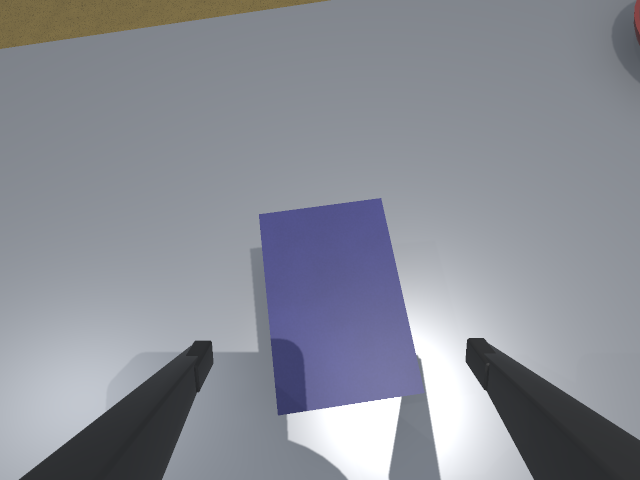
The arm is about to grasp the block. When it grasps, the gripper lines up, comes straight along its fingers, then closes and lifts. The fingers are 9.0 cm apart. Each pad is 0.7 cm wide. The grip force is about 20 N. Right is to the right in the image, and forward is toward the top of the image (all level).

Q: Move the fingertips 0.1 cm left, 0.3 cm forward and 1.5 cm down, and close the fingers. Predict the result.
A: It's held firmly, and lifts cleanly.

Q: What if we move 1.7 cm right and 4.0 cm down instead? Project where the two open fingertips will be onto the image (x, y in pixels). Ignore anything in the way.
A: (274, 361) and (475, 360)

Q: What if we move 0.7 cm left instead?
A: (193, 352) and (445, 350)

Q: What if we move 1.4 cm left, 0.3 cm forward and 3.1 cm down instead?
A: (201, 353) and (409, 351)

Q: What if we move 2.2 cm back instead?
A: (206, 419) and (474, 418)
